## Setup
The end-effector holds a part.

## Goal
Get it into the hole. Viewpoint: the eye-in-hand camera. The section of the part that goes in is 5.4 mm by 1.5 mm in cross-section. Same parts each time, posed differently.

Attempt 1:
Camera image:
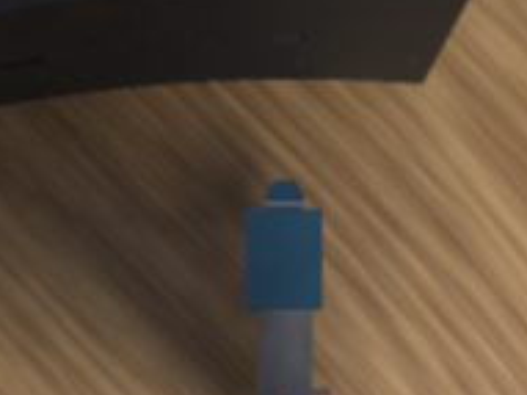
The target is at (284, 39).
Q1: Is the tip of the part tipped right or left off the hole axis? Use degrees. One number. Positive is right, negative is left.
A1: 0
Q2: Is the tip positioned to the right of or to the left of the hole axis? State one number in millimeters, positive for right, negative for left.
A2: 0.0

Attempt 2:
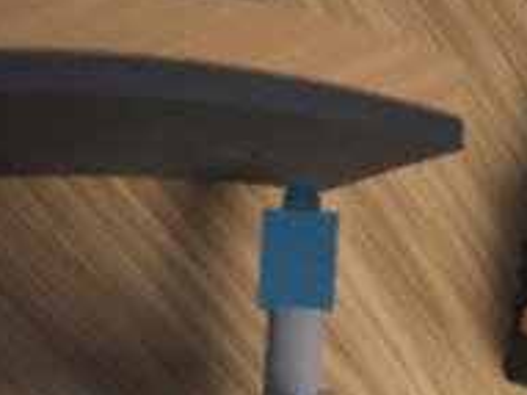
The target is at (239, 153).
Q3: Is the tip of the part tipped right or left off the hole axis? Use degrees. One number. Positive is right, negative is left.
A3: 3
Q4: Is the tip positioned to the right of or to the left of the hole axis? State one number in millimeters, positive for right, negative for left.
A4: 8.6

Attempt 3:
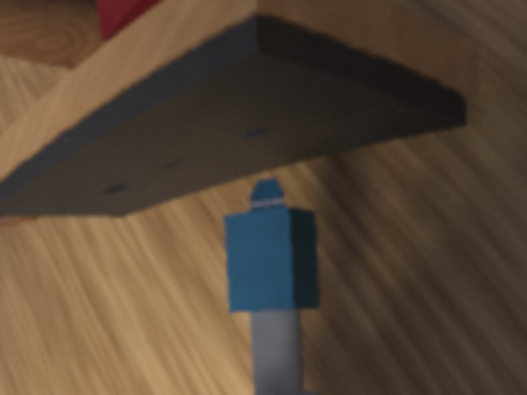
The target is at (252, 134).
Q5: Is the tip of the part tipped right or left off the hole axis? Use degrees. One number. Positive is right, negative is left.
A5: -1
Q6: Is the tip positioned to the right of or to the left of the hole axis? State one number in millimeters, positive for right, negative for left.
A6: 2.0

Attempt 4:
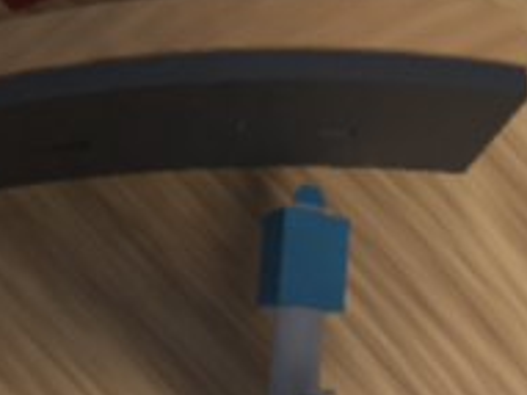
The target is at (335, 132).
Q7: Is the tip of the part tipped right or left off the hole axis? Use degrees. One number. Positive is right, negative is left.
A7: 4
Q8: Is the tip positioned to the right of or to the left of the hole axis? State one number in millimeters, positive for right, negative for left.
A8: -3.9

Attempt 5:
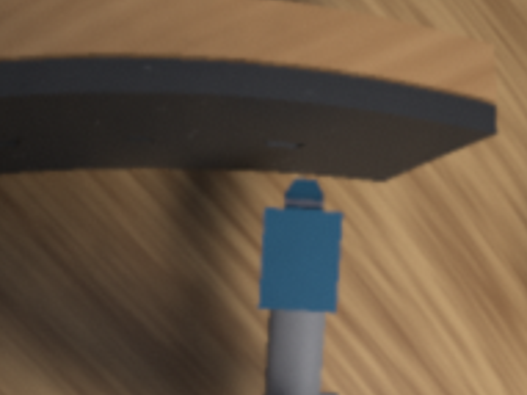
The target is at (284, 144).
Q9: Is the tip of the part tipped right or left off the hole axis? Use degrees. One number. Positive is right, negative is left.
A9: 4
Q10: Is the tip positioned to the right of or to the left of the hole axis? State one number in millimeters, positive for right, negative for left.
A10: 2.9

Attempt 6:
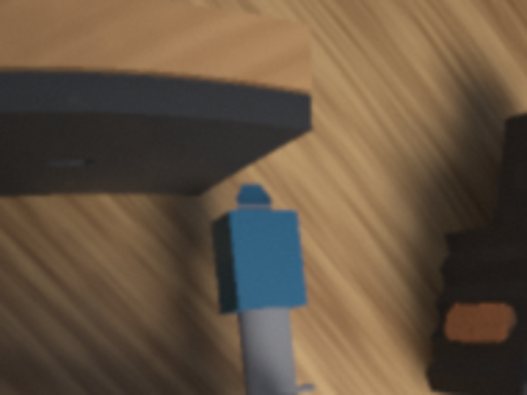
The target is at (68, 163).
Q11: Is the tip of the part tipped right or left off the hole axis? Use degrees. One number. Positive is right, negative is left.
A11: -4
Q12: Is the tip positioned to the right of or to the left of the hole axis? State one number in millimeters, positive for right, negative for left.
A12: 23.6

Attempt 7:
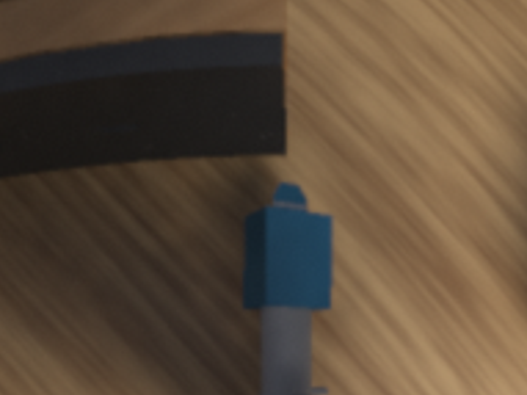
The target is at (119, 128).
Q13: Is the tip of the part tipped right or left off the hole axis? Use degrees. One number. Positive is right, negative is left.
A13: 1
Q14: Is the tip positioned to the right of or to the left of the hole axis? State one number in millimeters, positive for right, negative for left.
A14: 24.0

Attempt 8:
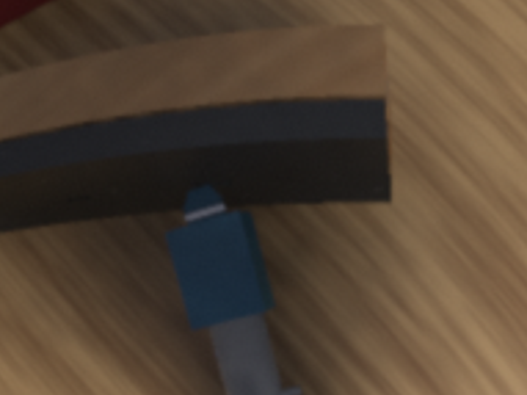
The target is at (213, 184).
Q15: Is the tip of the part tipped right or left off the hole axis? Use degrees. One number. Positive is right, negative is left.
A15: -15
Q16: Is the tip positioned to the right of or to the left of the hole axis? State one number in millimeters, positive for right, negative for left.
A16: -1.7
